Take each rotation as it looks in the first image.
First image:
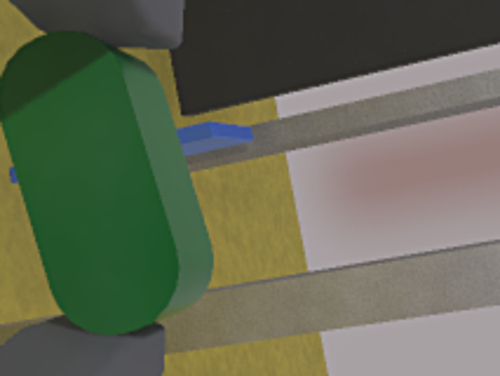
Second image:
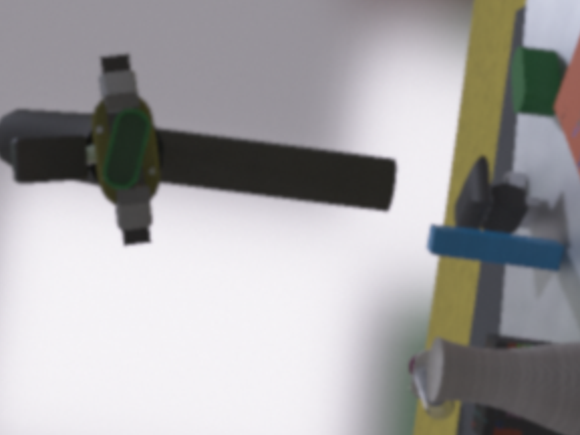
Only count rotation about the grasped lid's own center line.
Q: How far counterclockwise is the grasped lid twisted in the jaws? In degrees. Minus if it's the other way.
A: 21
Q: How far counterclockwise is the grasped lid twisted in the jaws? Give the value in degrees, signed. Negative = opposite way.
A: 21
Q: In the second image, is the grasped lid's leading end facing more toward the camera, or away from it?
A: Toward
